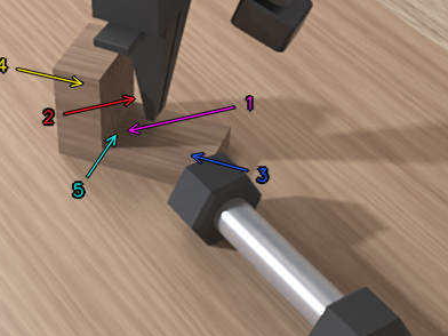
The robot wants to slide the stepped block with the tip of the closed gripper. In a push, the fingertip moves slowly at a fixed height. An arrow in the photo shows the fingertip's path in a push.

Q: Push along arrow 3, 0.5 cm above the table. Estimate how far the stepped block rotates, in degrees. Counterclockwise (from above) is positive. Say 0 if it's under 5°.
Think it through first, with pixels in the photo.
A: The push goes from (247, 170) to (192, 155).
In the photo, it goes mostly left.
The center of mass is at (117, 110). Projected to the push's height, it's at (118, 135).
The push's line passes through the center of mass.
Pushing left, through the center of mass, slides it with almost no turn.
Answer: 0
